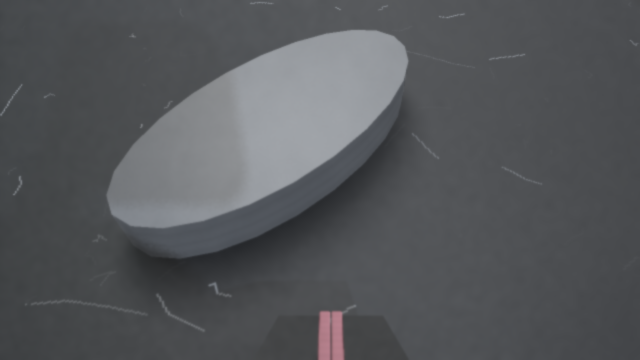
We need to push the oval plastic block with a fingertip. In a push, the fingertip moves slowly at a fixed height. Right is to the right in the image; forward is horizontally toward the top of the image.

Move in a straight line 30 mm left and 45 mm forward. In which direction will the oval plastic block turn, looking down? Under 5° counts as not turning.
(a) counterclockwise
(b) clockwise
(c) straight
b

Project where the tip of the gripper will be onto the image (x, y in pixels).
[211, 158]

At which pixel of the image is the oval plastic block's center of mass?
[278, 128]

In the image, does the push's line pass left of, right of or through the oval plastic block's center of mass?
Left of it
